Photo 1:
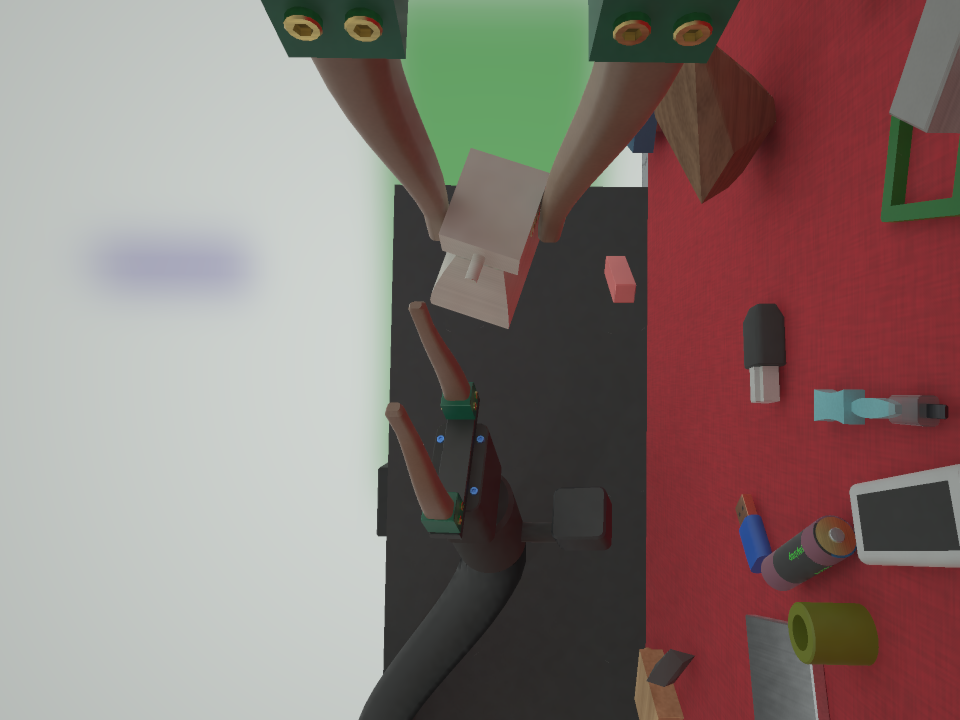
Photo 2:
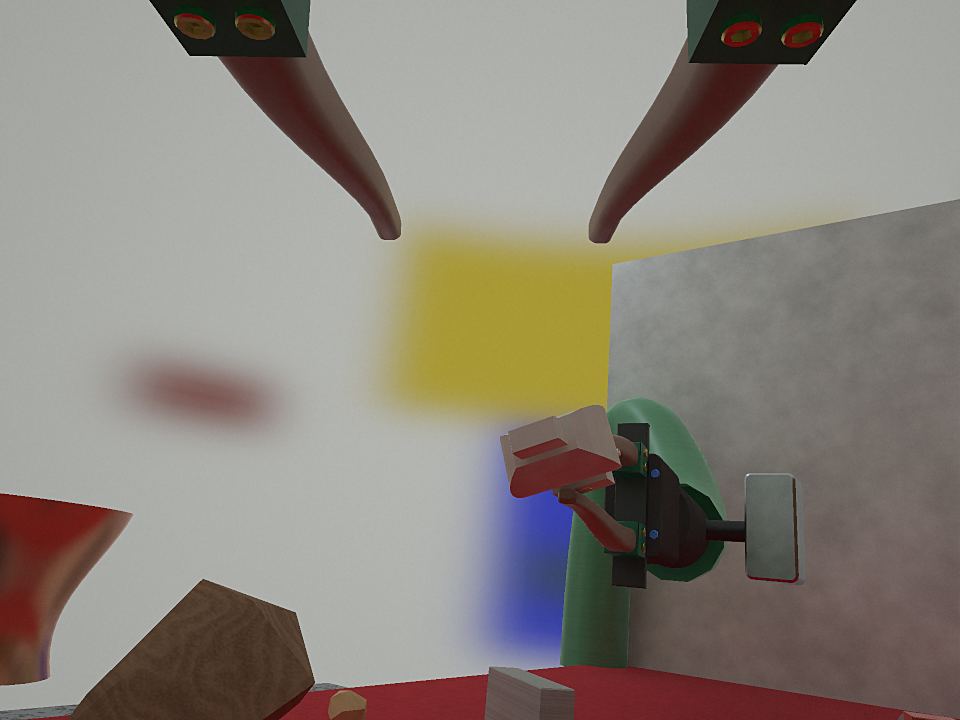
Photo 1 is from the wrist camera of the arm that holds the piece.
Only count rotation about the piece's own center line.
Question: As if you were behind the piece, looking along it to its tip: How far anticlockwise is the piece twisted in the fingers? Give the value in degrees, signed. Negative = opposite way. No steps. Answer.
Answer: -18
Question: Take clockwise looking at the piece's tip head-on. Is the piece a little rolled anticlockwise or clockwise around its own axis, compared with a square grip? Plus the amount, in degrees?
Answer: anticlockwise, 18°
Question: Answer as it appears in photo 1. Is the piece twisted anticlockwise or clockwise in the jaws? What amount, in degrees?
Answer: clockwise, 18°
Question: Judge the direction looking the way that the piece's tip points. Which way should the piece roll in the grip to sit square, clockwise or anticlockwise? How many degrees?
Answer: anticlockwise, 18°
